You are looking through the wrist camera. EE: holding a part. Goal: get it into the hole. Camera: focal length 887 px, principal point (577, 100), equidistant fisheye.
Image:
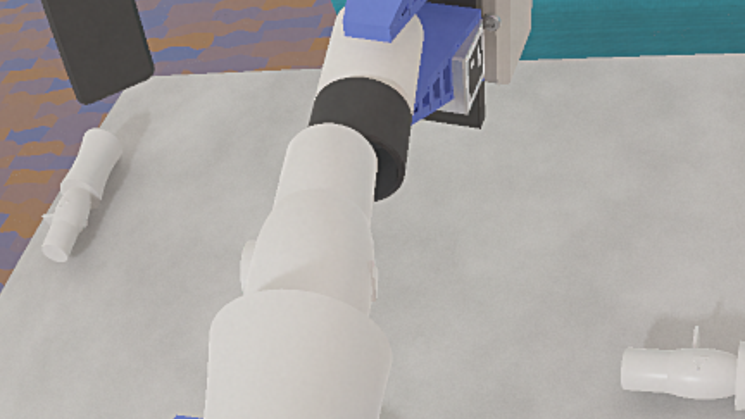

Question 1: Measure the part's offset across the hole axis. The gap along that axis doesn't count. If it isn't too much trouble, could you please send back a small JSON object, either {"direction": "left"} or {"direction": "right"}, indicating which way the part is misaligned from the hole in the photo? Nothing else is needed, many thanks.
{"direction": "left"}
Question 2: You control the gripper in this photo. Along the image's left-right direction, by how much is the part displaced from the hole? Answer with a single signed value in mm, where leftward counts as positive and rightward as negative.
+3.8 mm
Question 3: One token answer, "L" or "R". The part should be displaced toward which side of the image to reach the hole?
R
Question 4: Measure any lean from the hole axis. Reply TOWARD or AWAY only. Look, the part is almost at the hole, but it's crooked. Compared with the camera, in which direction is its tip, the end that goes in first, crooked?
AWAY
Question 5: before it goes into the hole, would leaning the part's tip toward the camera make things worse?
no
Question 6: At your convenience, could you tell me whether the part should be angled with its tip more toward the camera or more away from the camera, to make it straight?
Toward
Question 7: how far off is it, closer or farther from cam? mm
closer, 11.0 mm
